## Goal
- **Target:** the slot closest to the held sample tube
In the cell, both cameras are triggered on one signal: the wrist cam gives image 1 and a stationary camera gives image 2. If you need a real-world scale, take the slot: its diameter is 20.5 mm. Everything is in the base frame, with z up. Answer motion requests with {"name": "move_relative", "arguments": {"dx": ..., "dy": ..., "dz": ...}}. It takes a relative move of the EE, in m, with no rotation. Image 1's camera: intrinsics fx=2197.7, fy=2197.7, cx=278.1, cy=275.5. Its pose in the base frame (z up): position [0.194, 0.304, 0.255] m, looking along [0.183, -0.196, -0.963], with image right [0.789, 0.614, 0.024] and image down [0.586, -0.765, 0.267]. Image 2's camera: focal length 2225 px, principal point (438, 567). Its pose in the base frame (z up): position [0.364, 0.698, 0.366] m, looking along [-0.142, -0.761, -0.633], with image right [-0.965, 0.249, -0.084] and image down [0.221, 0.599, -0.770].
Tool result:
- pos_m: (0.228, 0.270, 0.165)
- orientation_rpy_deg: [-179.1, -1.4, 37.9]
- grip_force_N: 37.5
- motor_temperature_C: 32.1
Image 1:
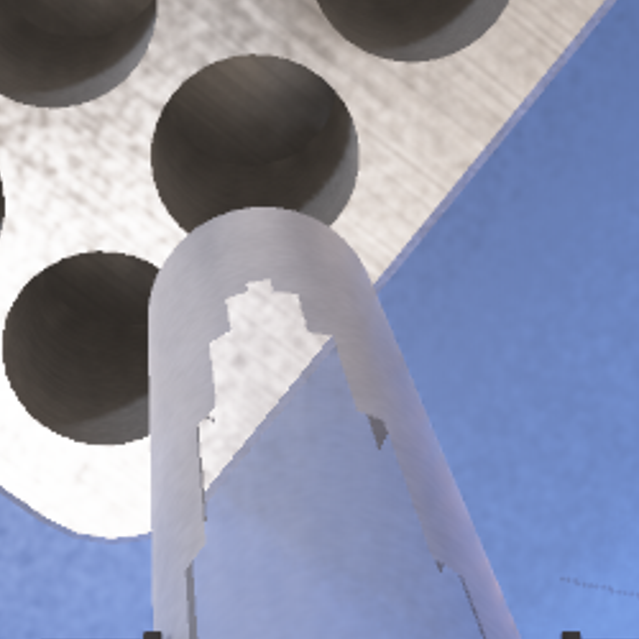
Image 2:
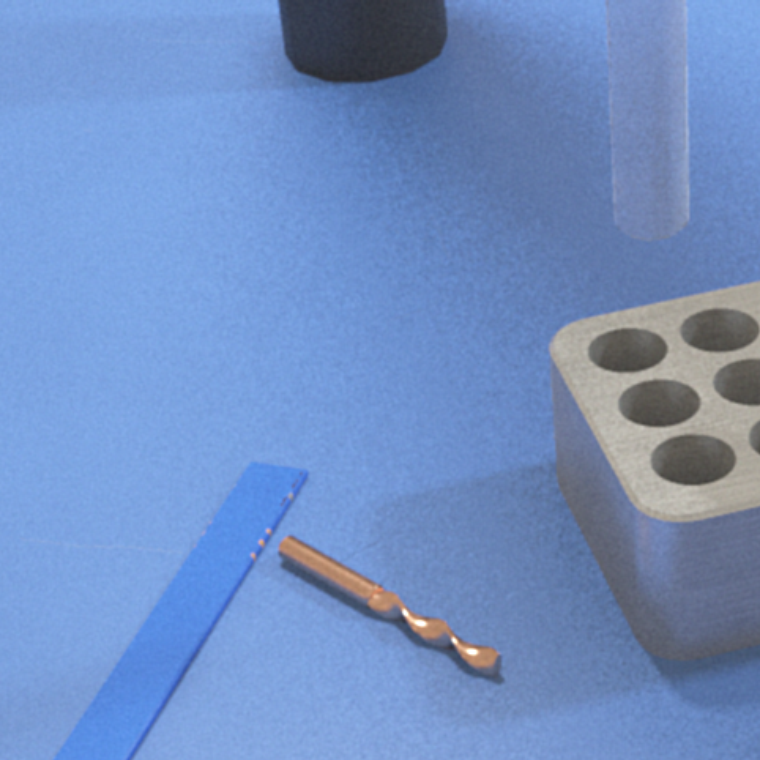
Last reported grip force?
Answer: 37.5 N

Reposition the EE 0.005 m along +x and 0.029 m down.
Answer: {"name": "move_relative", "arguments": {"dx": 0.005, "dy": 0.000, "dz": -0.029}}
